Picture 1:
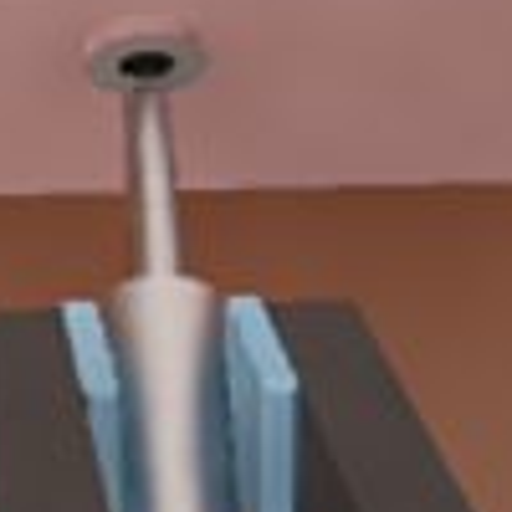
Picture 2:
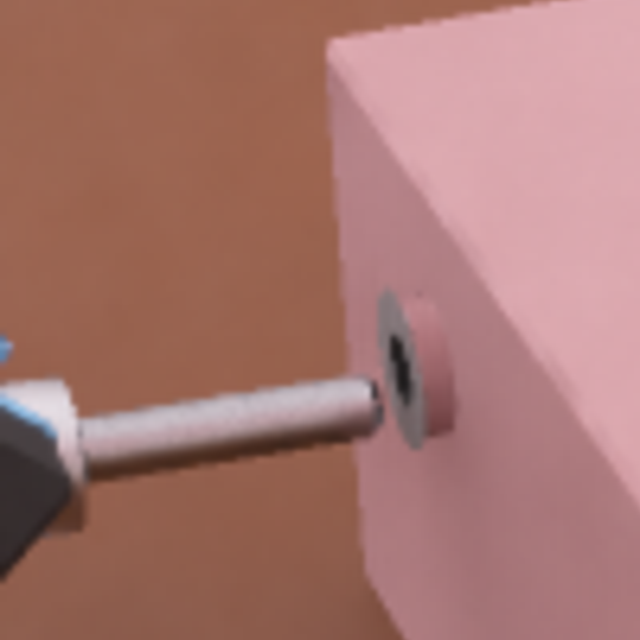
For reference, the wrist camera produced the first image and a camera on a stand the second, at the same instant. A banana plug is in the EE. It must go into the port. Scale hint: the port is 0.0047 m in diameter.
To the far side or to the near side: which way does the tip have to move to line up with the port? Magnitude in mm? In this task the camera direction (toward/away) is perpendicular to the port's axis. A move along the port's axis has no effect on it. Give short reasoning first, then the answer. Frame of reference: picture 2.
Picture 2: tip at (377, 404), port at (401, 370)
Picture 1: tip at (145, 94), port at (146, 64)
Let g be the gap along the axis, d the offset away from picture 2's camera, and s the offset downward in picture 2
s ≈ 1.8 mm
In picture 2 it looks 1.8 mm out along the axis: 0.98 g + 0.21 d = 1.8
In picture 1 it looks -0.4 mm across the axis (right is positive): -0.93 d + 0.36 s = -0.4
Solving: g = 1.6 mm, d = 1.1 mm
Final answer: 1.1 mm to the near side
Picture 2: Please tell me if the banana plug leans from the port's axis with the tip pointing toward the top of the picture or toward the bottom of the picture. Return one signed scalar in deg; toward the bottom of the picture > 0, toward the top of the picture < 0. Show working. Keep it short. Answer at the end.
Tip at (377, 404)
10 mm back along its center line: (208, 431)
If it were straight, that would be at (210, 438)
The difference has a component of 7.2 px toward the top of the picture
At about 16.54 px/mm, that's 7.2 / 16.54 = 0.4 mm
Its rear end leans asin(0.4 / 10) = 2° that way, so its tip points toward the bottom of the picture
Final answer: 2
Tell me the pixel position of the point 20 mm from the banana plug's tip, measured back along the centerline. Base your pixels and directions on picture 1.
(160, 330)
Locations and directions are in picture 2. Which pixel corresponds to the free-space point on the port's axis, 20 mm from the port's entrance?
(63, 438)
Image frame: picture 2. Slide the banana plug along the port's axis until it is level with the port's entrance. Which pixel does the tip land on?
(403, 399)
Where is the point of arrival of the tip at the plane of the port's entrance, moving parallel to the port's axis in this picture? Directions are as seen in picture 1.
(143, 77)
